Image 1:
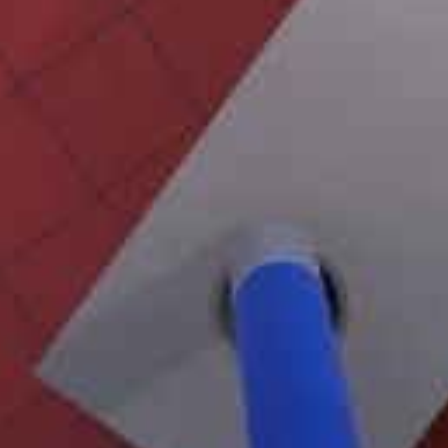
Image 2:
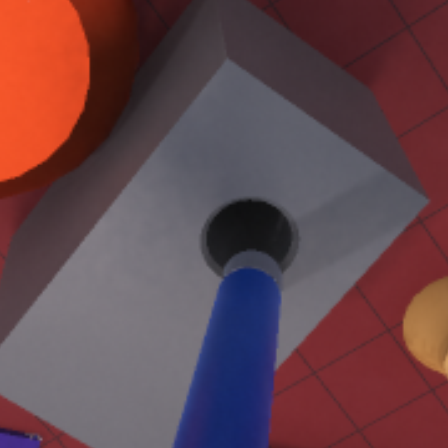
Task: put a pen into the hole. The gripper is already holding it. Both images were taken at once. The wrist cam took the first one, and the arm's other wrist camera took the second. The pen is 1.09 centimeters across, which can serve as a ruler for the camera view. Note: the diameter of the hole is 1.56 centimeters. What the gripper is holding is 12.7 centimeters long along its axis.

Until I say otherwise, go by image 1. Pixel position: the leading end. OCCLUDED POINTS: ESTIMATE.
x=272, y=260

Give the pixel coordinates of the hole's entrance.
x=278, y=311

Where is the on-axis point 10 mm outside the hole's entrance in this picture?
x=273, y=327

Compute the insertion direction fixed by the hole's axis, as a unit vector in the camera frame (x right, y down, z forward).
[0.01, -0.12, 0.99]

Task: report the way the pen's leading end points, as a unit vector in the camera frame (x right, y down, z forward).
[-0.13, -0.36, 0.92]

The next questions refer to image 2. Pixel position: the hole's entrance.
x=249, y=241

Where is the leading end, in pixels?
x=252, y=278

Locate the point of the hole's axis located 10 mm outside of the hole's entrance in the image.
x=254, y=269

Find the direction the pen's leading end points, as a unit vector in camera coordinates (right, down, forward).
[0.13, -0.14, 0.98]

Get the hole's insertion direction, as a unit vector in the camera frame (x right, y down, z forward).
[-0.01, -0.37, 0.93]

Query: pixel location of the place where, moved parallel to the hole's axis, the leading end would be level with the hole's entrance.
x=252, y=274

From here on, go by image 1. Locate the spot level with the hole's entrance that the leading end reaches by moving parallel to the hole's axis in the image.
x=273, y=258

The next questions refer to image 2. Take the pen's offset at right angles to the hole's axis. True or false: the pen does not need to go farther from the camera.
True

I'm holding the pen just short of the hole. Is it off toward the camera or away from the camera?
It's off away from the camera.

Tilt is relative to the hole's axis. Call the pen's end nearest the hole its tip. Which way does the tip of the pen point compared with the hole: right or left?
Right

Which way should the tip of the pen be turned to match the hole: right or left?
Left

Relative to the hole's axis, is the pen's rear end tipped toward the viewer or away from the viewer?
toward

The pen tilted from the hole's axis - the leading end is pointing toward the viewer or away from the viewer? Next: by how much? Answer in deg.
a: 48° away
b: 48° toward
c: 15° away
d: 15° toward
c
